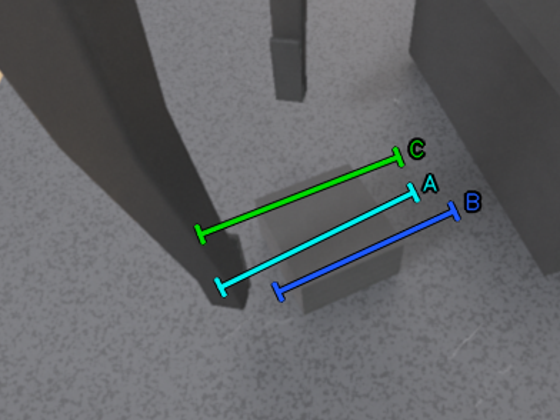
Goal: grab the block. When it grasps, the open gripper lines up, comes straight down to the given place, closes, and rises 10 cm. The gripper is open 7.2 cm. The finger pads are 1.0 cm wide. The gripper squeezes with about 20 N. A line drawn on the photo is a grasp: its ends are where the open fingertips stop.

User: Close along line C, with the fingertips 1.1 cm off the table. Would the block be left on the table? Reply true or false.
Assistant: false
